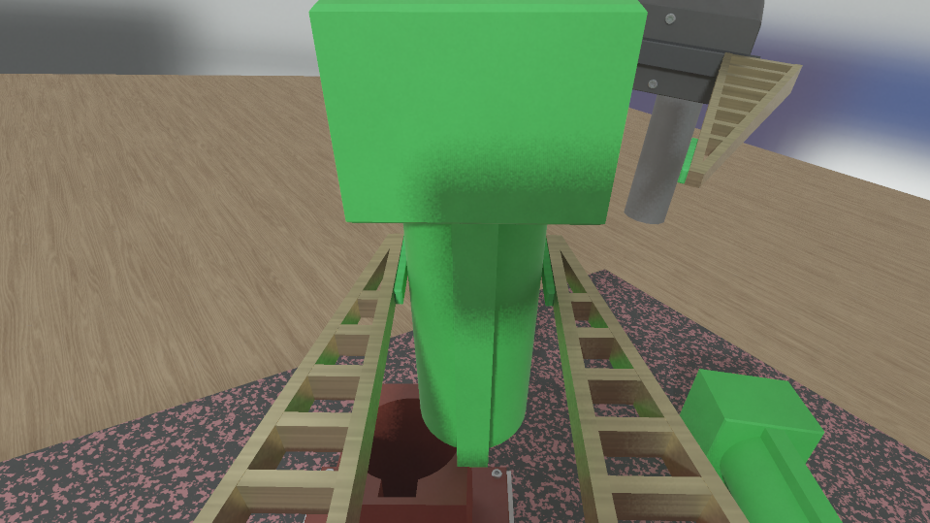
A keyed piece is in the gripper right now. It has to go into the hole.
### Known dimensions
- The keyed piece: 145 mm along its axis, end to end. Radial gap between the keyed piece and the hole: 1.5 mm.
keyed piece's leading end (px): [473, 402]
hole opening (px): [406, 436]
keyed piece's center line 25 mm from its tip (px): [473, 358]
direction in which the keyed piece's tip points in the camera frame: [0.00, 0.78, 0.63]
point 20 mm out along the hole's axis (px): [402, 397]
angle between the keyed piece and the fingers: 90.0°
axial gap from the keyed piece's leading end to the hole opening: 17.2 mm
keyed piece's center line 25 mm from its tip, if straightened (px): [471, 349]
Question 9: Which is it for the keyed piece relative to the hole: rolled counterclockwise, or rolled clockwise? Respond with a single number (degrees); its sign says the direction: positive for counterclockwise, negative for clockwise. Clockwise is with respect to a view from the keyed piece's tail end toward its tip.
0.2
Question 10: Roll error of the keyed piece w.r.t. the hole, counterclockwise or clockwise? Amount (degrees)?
0.2° counterclockwise
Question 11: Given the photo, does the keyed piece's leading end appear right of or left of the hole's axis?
right
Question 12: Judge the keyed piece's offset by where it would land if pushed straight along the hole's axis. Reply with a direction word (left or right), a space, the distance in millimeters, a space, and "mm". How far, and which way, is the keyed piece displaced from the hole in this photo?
right 26.6 mm
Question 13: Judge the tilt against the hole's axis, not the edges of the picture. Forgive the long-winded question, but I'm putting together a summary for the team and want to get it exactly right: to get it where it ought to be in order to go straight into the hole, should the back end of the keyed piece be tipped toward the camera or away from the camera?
Away
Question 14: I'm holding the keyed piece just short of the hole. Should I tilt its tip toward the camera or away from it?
Toward the camera.
